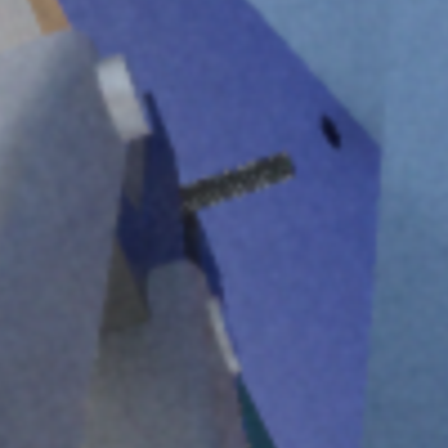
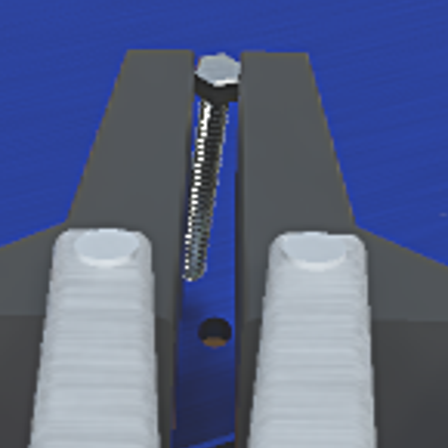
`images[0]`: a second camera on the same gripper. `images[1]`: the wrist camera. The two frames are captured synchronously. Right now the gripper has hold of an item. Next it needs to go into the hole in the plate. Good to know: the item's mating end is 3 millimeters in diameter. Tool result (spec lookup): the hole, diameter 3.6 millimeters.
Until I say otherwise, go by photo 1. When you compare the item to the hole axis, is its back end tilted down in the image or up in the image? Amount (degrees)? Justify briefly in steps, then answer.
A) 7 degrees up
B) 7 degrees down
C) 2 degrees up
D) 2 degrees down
Tip at (290,163)
10 mm back along its center line: (188,198)
If it were straight, that would be at (195,211)
The difference has a component of 14.5 px up in the image
At about 11.14 px/mm, that's 14.5 / 11.14 = 1.3 mm
Its back end leans asin(1.3 / 10) = 7° that way, so its tip points down in the image
So: A

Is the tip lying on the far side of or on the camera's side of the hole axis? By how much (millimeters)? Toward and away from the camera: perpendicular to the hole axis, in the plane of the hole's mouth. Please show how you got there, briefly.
Photo 1: tip at (290,163), hole at (330,132)
Photo 2: tip at (190,271), hole at (215,332)
Let g be the gap along the axis, d the offset away from photo 1's camera, and s the offset downward in photo 1
s ≈ 0.9 mm
In photo 1 it looks 4.6 mm out along the axis: 0.93 g + 0.37 d = 4.6
In photo 2 it looks 5.6 mm out along the axis: 0.64 g + 0.72 d - 0.27 s = 5.6
Solving: g = 2.7 mm, d = 5.8 mm
So: far side, 5.8 mm
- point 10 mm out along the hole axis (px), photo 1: (233,180)
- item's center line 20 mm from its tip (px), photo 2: (214,107)
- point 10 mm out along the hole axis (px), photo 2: (217,259)
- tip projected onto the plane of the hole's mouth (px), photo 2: (189,290)
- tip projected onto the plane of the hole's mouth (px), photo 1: (314,151)

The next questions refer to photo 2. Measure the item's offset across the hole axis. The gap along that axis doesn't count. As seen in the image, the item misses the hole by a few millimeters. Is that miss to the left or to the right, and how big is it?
To the left, 2.8 mm

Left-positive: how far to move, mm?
-2.8 mm
